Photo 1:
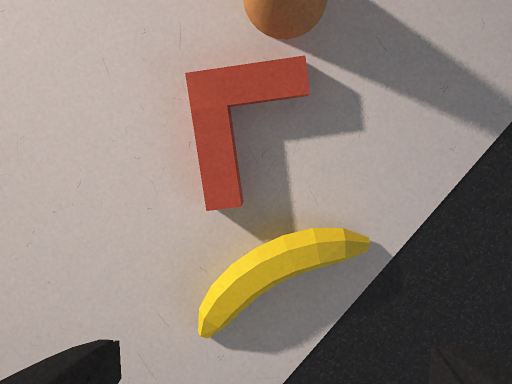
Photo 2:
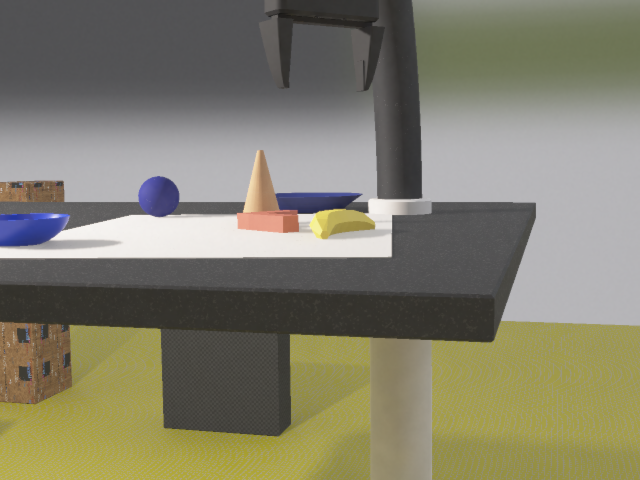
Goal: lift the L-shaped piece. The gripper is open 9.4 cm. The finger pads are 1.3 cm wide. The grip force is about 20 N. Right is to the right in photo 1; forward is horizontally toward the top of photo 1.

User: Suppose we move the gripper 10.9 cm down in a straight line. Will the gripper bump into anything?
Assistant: No
